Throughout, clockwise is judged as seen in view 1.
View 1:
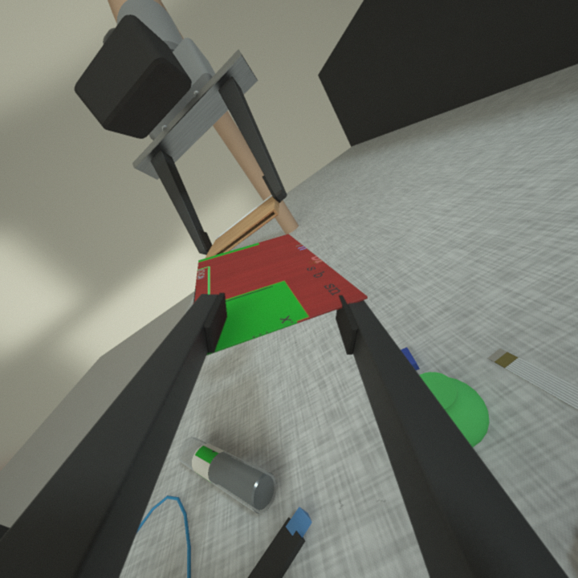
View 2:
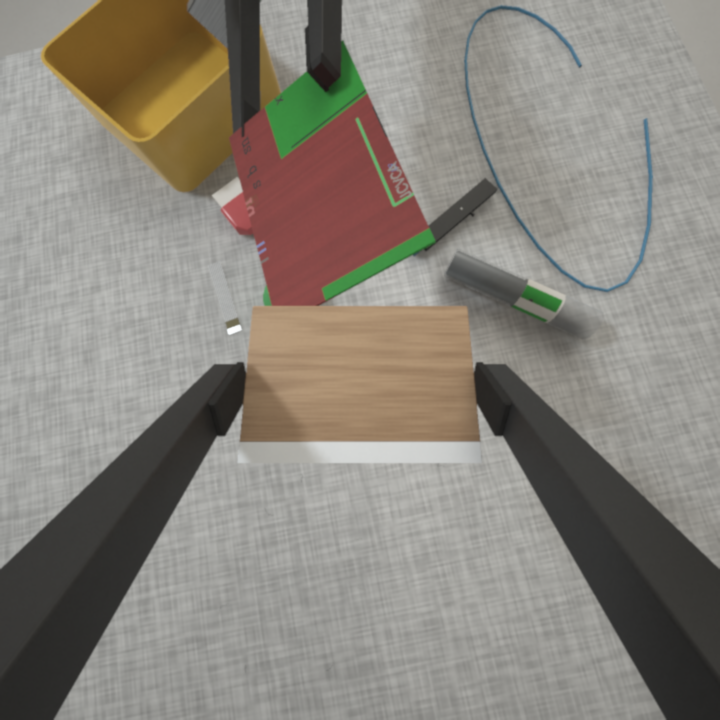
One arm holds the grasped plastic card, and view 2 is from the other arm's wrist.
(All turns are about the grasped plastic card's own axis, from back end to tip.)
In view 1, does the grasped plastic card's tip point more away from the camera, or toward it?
Away

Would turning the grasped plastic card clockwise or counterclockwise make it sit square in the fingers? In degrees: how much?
14.1° clockwise

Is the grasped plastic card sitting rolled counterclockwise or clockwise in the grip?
Counterclockwise
